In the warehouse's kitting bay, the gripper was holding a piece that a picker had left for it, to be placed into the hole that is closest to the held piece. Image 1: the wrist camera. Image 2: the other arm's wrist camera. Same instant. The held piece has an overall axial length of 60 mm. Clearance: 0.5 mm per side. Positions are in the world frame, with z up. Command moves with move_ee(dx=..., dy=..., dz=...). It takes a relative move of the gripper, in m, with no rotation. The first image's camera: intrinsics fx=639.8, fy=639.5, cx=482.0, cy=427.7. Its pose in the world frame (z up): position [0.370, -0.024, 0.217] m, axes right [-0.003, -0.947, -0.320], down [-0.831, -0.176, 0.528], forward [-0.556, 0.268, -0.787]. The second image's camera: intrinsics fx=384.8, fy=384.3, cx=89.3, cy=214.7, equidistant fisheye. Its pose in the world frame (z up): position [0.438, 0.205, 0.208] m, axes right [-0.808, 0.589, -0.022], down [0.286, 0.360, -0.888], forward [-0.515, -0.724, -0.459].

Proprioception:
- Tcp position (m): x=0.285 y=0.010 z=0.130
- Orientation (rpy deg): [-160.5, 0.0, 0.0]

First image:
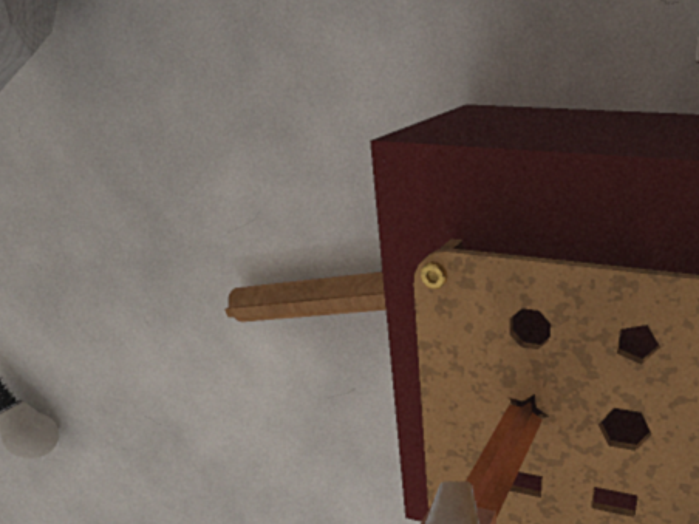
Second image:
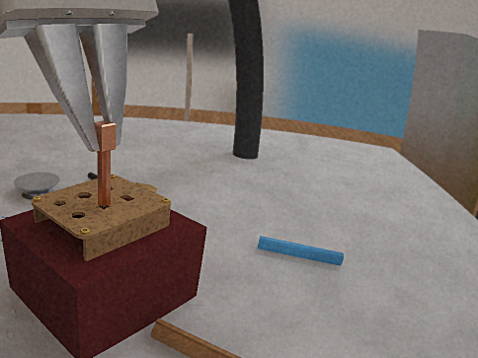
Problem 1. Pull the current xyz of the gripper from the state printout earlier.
x=0.285 y=0.010 z=0.130
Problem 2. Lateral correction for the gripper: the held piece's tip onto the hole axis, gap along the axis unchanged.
move_ee(dx=0.000, dy=0.000, dz=0.000)
